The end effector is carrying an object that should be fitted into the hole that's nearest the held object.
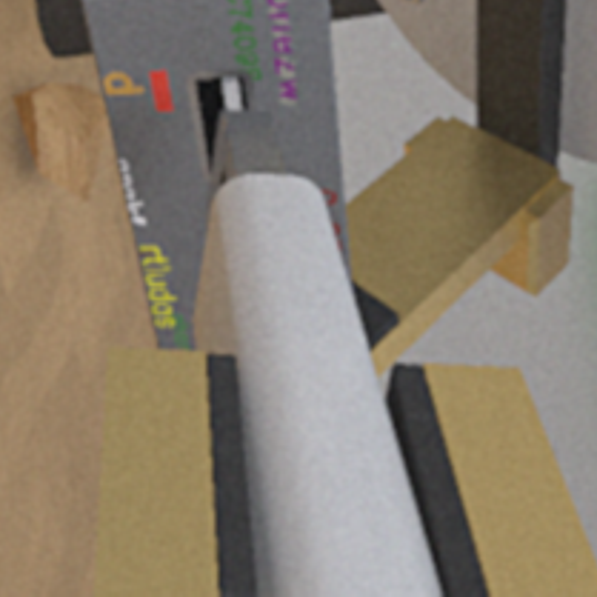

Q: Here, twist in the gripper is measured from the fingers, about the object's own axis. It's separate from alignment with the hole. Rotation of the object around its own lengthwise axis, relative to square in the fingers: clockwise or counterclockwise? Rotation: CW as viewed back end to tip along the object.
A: clockwise
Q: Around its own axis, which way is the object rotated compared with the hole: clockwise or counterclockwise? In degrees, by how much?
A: 15 degrees clockwise
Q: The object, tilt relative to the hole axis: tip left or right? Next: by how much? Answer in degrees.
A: 8 degrees left
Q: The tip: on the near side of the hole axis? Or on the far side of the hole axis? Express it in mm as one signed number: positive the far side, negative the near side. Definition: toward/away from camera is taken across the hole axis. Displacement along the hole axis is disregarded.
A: -1.7
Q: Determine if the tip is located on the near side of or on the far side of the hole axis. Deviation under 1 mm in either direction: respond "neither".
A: near side
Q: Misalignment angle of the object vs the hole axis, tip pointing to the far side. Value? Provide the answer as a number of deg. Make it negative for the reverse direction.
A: 4
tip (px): (236, 163)
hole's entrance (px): (226, 127)
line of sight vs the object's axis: 39 degrees
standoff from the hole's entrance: 6.8 mm
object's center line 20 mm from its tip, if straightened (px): (231, 353)
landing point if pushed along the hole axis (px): (238, 113)
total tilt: 9 degrees
